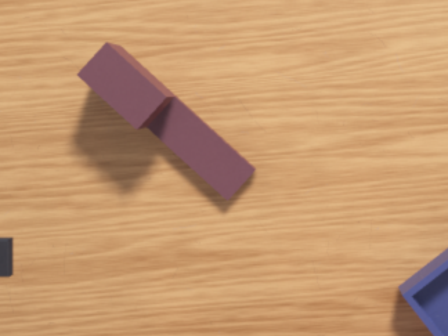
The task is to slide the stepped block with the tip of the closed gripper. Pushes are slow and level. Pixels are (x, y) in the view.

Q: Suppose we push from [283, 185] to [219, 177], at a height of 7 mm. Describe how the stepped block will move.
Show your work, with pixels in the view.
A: In the view, it goes mostly left.
The center of mass is at [146, 100].
The push's line passes below the center of mass.
Pushing left, below the center of mass, turns it clockwise.
Answer: It slides, and turns clockwise by about 10° (seen from above).
